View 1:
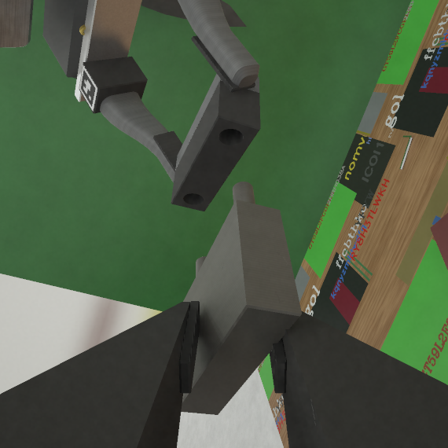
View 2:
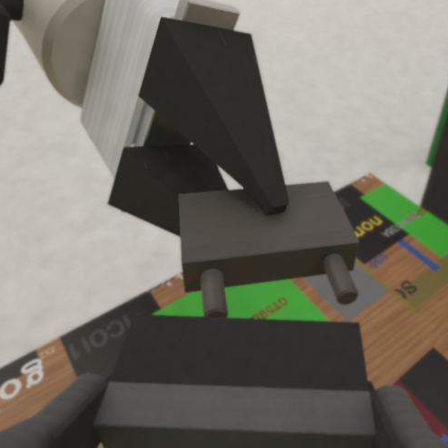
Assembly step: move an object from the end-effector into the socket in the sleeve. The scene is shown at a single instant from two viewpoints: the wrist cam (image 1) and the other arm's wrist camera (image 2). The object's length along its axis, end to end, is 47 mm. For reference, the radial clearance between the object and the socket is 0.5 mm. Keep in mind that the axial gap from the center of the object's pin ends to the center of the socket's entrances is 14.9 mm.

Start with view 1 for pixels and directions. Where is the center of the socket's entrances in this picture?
(210, 171)
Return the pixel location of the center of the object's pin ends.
(222, 227)
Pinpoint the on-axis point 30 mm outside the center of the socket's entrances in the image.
(204, 253)
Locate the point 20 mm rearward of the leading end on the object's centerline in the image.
(225, 277)
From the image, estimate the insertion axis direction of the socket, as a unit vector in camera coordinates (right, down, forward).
[0.02, -0.78, 0.62]
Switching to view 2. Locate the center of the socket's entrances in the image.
(247, 335)
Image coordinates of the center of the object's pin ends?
(284, 307)
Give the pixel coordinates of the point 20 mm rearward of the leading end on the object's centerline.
(270, 255)
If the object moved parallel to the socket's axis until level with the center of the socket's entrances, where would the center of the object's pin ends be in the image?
(283, 358)
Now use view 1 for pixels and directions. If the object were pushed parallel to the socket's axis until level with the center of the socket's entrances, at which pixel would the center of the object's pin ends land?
(223, 190)
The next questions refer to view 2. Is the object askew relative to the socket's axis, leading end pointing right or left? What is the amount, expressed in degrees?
14 degrees right
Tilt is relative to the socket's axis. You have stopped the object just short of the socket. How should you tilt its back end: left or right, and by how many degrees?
Right, 14°
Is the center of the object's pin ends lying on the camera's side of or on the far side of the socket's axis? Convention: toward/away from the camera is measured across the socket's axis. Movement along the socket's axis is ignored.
Far side
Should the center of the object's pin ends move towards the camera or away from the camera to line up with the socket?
Towards
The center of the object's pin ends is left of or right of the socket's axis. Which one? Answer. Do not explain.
Right
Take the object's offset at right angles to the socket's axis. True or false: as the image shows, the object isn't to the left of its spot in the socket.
True
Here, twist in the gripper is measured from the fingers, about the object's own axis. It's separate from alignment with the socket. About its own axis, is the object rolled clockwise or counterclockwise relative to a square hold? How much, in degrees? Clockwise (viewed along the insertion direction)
21 degrees clockwise
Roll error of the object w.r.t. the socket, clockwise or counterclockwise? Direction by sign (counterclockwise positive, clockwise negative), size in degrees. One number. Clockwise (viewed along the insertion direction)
1
